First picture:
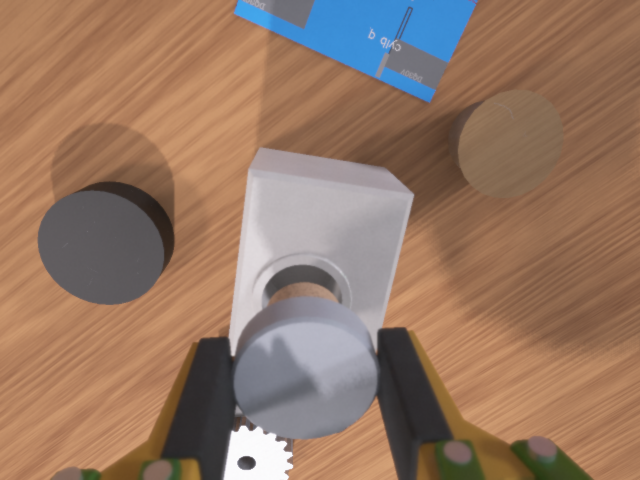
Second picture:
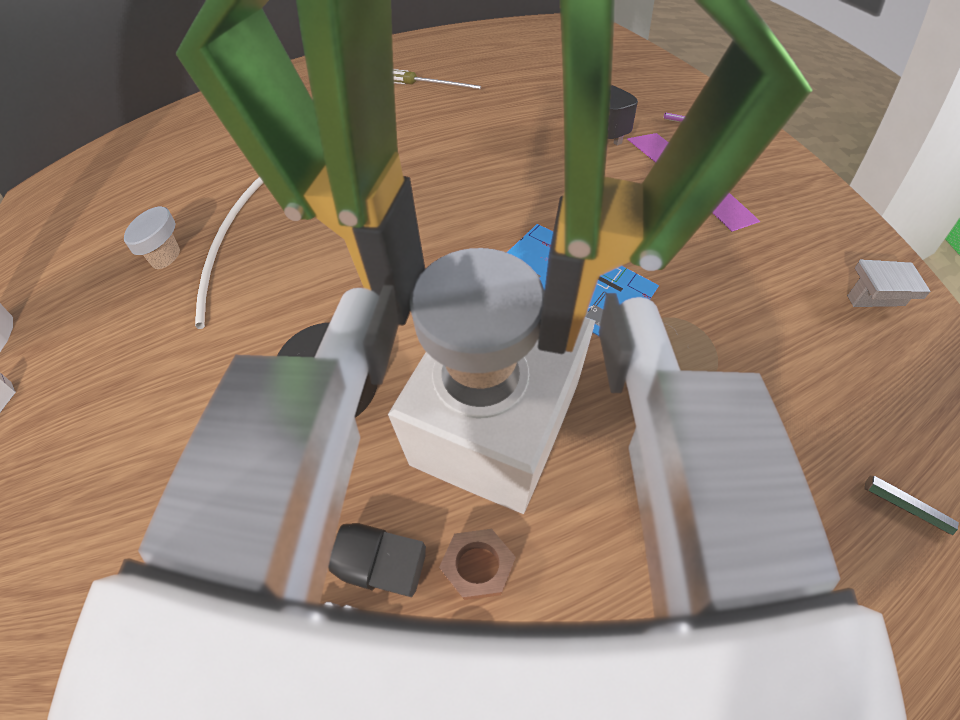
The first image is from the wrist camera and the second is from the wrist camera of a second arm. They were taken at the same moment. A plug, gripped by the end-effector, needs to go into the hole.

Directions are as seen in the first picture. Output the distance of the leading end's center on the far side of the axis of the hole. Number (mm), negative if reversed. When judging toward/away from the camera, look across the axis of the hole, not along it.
0.0
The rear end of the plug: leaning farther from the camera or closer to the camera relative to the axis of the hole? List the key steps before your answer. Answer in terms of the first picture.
If it were straight, the plug would be seen about 29° from end-on
It's seen about 31° from end-on
Its rear end leans 31 - 29 = 2° farther from the camera, so its leading end points closer to the camera
Answer: Farther
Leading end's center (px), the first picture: [303, 316]
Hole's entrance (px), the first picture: [301, 301]
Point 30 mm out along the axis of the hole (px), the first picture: [303, 350]
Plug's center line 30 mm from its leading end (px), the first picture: [305, 376]
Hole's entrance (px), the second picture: [480, 372]
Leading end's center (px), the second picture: [480, 356]
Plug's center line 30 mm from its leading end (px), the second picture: [477, 301]
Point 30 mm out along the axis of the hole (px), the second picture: [478, 320]
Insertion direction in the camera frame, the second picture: [0.02, 0.55, 0.83]
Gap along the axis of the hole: 10.5 mm
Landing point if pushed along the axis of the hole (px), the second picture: [481, 372]
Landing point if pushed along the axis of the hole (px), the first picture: [302, 301]
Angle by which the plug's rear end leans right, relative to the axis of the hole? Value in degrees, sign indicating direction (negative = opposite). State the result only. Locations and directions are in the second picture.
0
